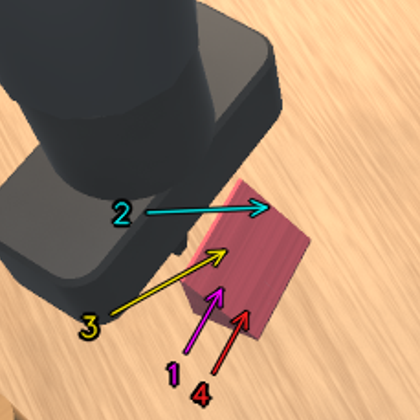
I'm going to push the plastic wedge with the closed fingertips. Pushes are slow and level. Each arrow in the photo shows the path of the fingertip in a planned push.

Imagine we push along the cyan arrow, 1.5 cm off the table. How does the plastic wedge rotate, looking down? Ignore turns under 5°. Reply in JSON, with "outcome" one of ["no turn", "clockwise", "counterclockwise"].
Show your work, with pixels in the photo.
The push goes from (147, 212) to (266, 207).
In the photo, it goes mostly right.
The center of mass is at (240, 261).
The push's line passes above the center of mass.
Pushing right, above the center of mass, turns it clockwise.
Answer: {"outcome": "clockwise"}
